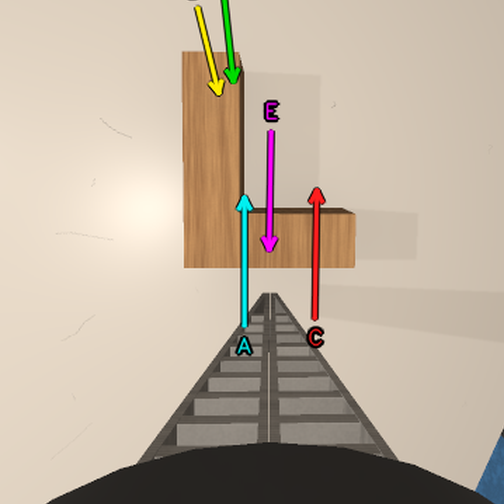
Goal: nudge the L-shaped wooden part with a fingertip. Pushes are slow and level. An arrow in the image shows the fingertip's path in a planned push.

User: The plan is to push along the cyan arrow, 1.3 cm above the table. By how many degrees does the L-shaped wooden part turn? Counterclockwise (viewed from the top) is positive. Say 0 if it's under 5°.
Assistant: 0
